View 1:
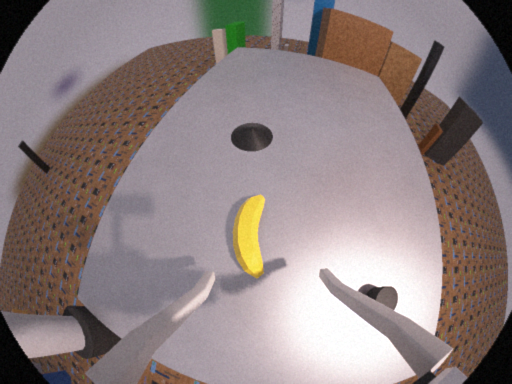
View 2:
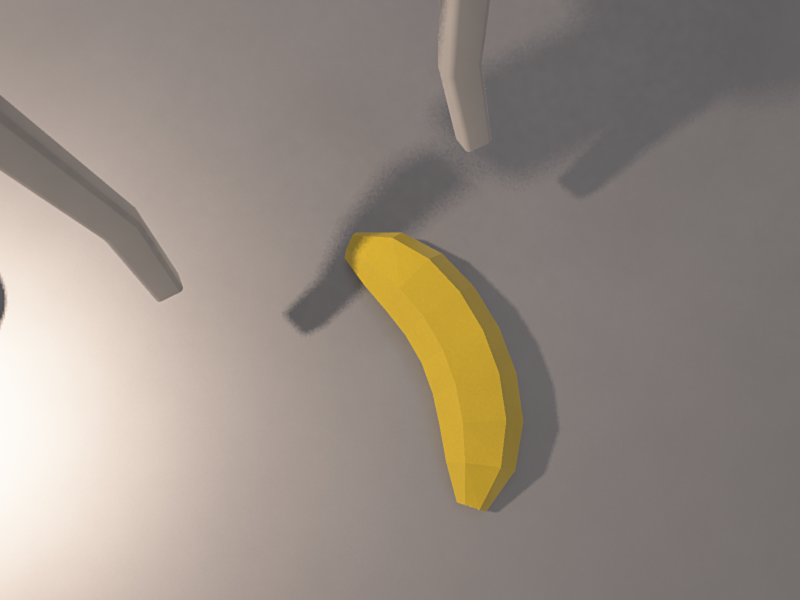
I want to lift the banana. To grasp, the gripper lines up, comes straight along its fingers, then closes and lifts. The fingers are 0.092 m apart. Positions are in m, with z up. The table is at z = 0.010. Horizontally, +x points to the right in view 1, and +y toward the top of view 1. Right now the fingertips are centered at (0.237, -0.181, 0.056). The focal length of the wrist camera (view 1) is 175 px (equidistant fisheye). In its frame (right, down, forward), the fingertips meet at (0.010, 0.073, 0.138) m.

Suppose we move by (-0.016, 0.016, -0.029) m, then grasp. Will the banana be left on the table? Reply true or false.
true

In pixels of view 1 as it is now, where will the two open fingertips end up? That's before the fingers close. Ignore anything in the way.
(207, 260) and (294, 260)

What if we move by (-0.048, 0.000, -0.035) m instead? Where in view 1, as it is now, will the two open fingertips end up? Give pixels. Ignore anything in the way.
(181, 272) and (264, 277)

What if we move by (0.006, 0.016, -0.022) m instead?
(226, 261) and (316, 258)

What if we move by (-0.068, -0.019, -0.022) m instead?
(158, 286) and (243, 295)

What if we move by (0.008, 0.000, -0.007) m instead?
(225, 276) and (324, 272)
